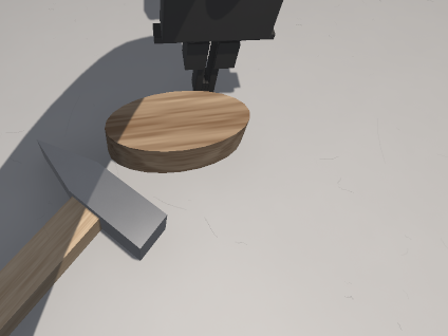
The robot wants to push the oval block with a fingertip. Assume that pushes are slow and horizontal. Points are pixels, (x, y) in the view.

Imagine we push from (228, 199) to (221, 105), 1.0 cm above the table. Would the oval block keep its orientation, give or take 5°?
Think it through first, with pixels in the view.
In the view, it goes mostly up.
The center of mass is at (176, 131). Projected to the push's height, it's at (175, 136).
The push's line passes right of the center of mass.
Pushing up, right of the center of mass, turns it counterclockwise.
Answer: No
